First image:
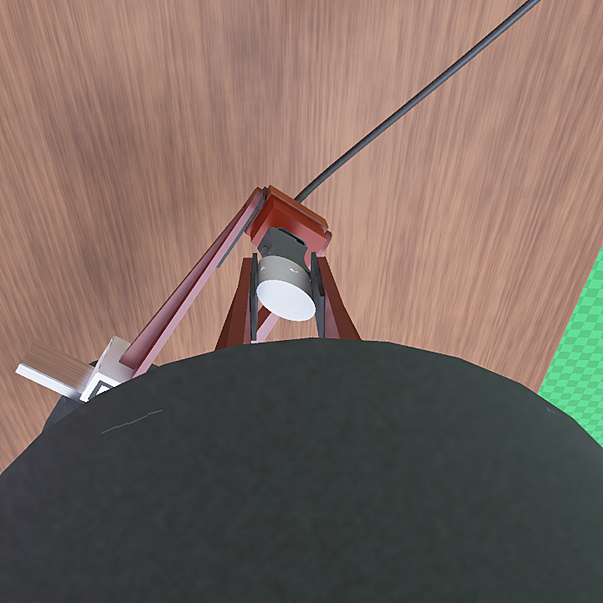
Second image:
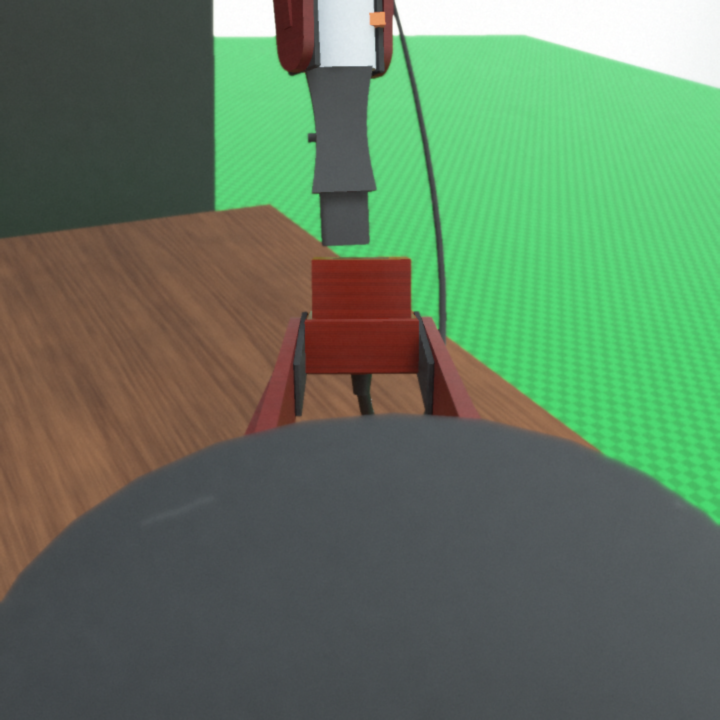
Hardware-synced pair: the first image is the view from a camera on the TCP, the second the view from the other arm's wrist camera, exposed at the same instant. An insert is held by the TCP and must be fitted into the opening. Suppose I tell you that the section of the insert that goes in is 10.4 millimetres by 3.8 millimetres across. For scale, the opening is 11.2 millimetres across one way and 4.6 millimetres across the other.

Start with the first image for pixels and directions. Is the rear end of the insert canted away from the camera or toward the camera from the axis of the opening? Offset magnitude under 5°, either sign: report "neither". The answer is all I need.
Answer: neither

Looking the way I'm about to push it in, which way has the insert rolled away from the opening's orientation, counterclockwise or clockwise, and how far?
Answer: Counterclockwise, 4°.

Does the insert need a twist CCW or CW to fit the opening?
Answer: It needs a 4° twist CW.

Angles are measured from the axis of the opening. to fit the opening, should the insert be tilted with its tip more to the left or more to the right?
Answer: left

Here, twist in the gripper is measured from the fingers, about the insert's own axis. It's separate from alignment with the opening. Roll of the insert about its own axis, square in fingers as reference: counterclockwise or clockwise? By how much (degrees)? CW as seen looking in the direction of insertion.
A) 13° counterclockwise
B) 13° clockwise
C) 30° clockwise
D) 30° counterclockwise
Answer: C

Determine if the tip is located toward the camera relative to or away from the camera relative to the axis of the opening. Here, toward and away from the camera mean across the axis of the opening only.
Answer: toward

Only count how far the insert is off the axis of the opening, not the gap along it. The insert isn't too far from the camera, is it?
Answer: No, it isn't.

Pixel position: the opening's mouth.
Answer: (289, 241)

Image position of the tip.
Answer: (281, 237)

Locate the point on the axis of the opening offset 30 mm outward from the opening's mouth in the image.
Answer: (295, 272)

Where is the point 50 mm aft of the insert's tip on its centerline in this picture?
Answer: (285, 293)

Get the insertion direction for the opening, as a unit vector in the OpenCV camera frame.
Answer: [-0.08, -0.39, 0.92]

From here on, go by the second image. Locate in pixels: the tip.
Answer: (345, 245)

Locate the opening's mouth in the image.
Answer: (360, 258)

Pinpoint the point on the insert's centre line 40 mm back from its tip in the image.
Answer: (337, 50)

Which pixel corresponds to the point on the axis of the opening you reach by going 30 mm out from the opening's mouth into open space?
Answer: (360, 113)

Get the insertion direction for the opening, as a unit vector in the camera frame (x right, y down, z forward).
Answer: [0.00, 0.99, 0.17]

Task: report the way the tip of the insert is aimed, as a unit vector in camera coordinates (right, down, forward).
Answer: [0.04, 0.98, 0.18]

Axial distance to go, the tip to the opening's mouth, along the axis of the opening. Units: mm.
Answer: 2.7 mm

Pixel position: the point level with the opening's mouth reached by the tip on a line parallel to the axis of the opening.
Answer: (345, 258)

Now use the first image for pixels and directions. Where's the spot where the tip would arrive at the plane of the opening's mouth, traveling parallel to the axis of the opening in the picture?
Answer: (281, 235)
